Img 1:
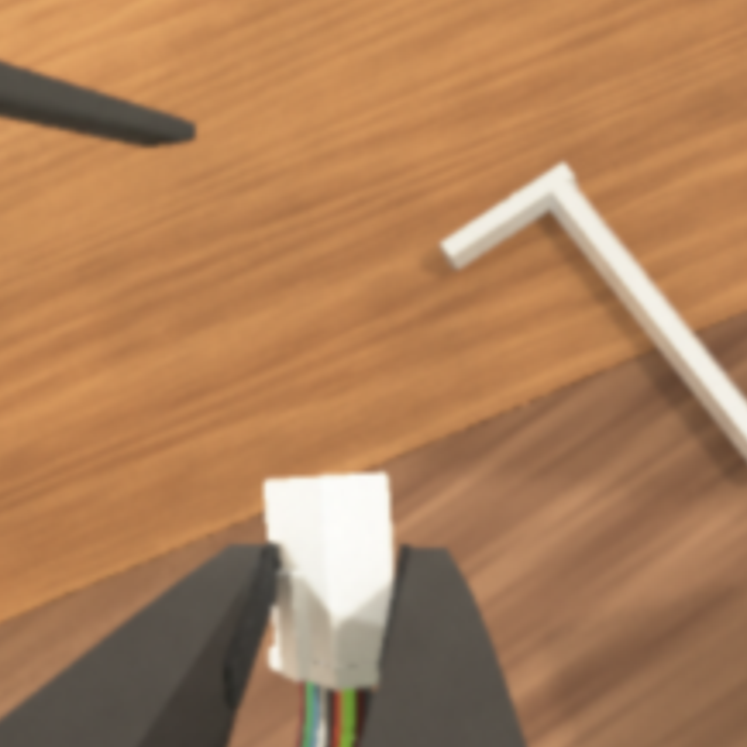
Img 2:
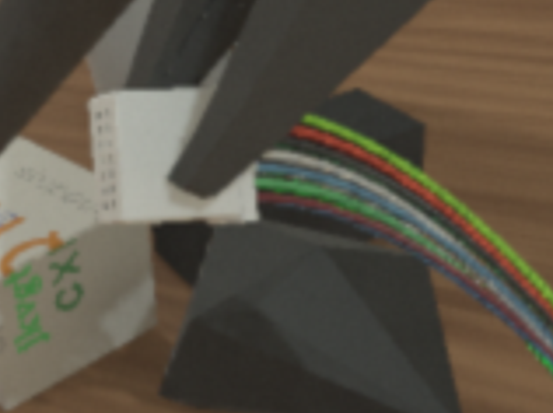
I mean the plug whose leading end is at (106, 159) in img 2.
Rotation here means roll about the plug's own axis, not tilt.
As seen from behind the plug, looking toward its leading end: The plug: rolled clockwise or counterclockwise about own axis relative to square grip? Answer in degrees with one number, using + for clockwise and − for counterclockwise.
28
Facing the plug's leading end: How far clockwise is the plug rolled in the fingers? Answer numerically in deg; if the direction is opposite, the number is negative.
-28
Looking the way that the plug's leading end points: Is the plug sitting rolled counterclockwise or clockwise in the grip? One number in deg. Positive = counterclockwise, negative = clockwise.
-28
